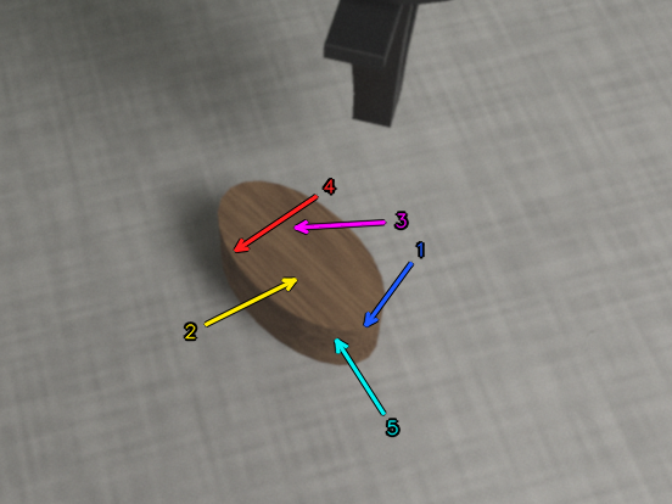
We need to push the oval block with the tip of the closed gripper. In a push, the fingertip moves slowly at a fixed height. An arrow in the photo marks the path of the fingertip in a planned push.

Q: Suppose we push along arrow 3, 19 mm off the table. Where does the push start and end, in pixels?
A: From [383, 222] to [296, 227]

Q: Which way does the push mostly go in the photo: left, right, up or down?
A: left

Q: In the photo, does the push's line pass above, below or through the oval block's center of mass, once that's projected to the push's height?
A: Above it

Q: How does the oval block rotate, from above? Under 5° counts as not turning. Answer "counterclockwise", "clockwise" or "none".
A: counterclockwise
